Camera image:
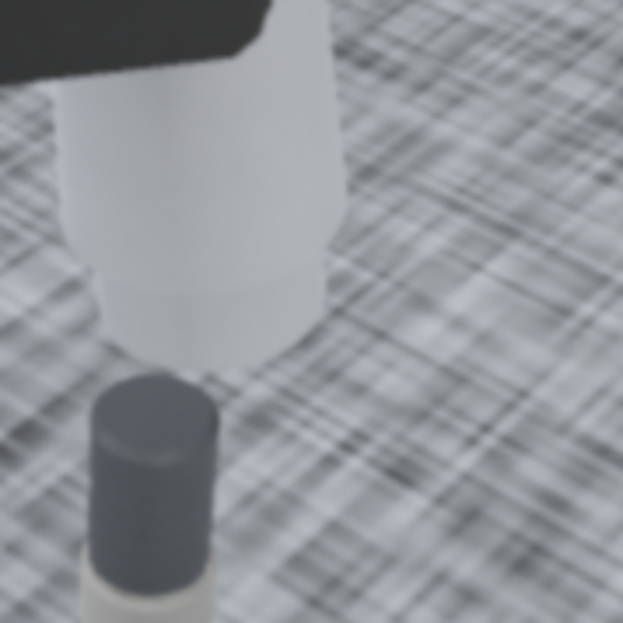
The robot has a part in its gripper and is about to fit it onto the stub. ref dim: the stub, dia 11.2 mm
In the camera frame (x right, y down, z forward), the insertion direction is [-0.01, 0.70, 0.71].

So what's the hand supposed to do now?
Swing the part's upper end 6.8° right, pivoting on its leading end. Move the part 4 mm left and 1 mm to the near side. Then slide it straight on.
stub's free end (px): [155, 411]
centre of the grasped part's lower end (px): [212, 299]
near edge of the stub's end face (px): [152, 451]
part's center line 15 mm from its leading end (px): [198, 144]
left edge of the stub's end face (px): [98, 409]
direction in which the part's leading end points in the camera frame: [0.11, 0.71, 0.70]
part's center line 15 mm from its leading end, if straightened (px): [222, 145]
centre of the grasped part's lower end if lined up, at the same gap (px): [159, 304]
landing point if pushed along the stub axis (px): [205, 406]
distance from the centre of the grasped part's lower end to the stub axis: 4 mm
